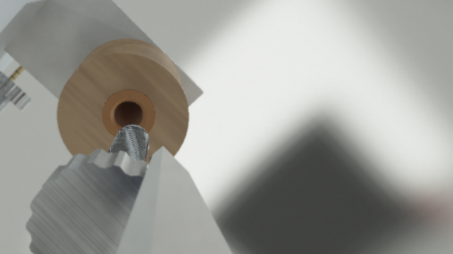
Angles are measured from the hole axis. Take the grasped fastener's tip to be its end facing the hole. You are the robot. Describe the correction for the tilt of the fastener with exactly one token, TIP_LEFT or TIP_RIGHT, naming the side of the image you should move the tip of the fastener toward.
TIP_LEFT
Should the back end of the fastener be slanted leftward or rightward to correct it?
It should be slanted rightward.
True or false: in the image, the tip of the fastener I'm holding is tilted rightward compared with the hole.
True
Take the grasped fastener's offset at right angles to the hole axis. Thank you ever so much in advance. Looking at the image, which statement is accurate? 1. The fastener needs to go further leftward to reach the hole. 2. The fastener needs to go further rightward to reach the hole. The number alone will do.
1
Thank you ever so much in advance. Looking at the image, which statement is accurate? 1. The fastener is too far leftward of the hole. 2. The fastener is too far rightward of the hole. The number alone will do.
2
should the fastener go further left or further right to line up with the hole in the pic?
further left
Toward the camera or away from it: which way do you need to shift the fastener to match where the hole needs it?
Away
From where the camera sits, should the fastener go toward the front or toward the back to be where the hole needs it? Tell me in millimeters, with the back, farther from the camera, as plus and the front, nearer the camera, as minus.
+4.4 mm
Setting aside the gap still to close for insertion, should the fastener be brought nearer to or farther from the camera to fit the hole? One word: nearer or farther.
farther
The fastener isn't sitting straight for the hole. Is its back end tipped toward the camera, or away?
Toward
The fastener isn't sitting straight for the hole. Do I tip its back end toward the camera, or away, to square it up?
Away
